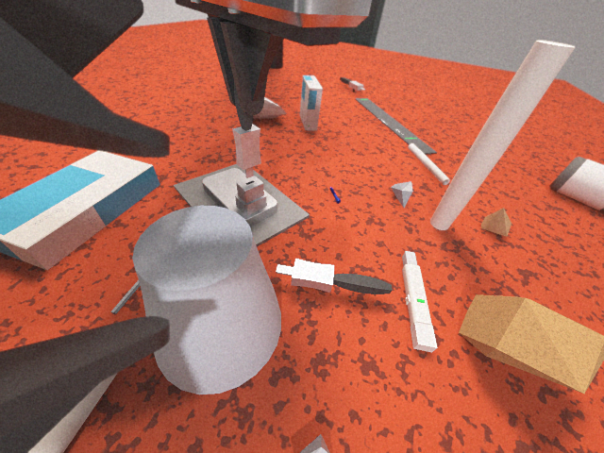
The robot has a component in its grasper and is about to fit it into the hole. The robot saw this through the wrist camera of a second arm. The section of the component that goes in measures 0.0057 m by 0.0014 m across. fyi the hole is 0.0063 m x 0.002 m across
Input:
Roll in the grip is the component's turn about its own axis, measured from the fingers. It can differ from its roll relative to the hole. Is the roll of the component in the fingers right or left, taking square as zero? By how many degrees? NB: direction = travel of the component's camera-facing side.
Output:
Unclear from this view: somewhere between 8° left and 44° right. A closer look or another angle would help.
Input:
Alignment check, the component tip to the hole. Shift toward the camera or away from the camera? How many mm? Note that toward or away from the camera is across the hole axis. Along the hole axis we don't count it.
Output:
Away, 0.1 mm
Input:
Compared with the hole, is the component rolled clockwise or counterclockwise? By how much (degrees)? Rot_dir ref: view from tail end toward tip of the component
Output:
Hard to tell from this view: somewhere between 45° clockwise and 7° counterclockwise. A closer look or another angle would help.
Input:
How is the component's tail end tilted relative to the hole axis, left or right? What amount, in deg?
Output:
0°
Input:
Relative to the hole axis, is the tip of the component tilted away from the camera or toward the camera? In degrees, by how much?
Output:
0°
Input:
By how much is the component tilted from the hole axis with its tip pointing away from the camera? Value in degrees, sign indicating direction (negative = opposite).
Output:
0
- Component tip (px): (249, 176)
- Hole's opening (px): (250, 182)
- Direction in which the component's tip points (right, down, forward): [-0.09, 0.72, 0.68]
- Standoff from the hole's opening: 5.2 mm
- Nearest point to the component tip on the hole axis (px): (249, 176)
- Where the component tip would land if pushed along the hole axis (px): (250, 182)
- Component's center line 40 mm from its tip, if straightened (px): (246, 122)
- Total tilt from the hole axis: 0°
